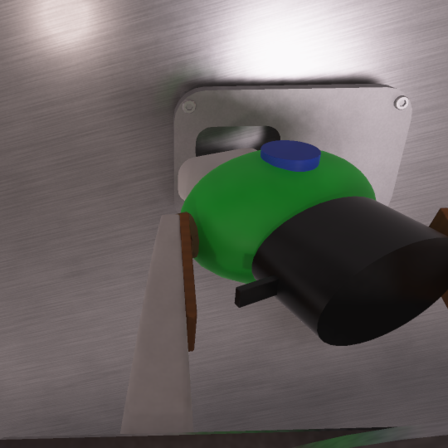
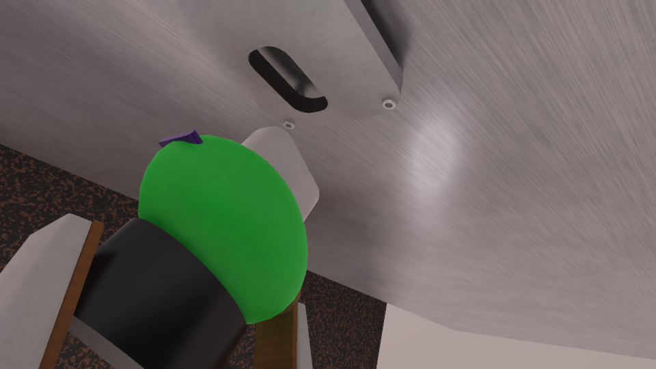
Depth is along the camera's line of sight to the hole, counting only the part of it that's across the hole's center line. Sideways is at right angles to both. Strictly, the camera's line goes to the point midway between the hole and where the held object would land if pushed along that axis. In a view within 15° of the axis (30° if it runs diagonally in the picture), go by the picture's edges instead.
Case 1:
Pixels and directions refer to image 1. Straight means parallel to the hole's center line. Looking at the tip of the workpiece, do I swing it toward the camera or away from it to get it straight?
Away
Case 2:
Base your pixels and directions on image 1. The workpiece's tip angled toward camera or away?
toward
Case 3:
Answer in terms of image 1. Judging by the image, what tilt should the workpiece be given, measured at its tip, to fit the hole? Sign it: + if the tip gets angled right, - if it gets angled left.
21°
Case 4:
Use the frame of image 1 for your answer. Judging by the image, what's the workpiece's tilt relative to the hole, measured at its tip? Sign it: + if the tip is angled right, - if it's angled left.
-21°
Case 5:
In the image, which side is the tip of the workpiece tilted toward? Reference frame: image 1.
Left
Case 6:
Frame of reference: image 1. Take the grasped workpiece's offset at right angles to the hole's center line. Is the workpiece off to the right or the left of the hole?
It's off to the left.
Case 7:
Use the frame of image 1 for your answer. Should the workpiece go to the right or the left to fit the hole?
It should go to the right.
